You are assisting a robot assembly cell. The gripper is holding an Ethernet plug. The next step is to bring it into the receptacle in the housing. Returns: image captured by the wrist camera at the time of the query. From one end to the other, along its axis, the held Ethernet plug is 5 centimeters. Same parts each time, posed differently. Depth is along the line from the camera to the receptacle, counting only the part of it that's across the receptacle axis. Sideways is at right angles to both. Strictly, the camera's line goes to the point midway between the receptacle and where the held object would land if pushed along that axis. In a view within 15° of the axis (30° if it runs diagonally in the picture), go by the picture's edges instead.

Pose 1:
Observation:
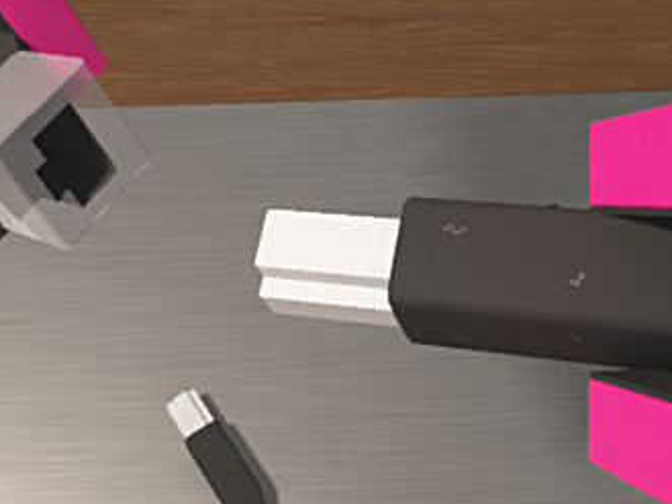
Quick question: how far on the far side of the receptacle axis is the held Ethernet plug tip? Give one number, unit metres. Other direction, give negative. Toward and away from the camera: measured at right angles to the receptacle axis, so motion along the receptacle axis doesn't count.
0.0076
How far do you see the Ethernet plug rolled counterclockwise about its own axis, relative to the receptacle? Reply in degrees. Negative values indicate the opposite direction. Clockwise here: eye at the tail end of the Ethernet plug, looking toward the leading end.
15.2
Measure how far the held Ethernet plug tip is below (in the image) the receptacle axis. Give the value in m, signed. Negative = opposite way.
0.0057
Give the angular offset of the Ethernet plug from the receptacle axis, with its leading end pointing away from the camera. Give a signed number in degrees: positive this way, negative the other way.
-24.0
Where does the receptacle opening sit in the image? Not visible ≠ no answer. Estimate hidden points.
[76, 155]
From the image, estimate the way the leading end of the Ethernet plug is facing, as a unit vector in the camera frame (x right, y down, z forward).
[-0.94, -0.06, 0.34]

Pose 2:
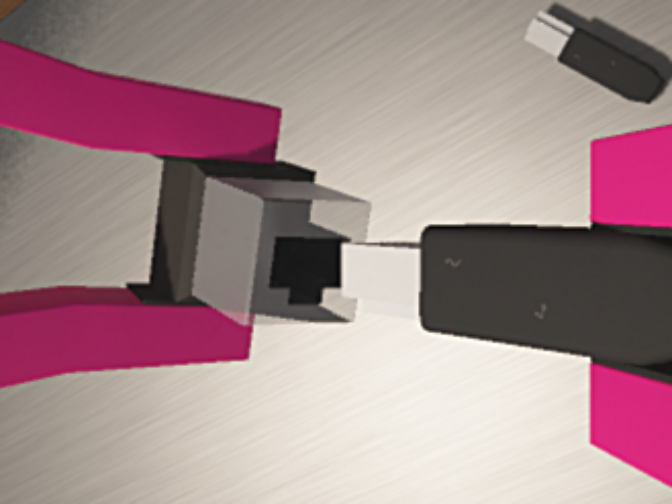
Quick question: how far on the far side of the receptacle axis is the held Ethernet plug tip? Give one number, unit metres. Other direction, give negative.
0.0032
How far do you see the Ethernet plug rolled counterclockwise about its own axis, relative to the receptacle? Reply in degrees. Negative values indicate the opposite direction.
1.8
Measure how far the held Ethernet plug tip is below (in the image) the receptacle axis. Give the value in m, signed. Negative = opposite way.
-0.0029
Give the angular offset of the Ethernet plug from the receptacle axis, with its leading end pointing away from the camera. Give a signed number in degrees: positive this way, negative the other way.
-0.8
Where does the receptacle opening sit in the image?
[310, 263]
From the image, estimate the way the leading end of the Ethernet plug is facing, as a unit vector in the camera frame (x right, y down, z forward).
[-0.59, 0.00, 0.81]
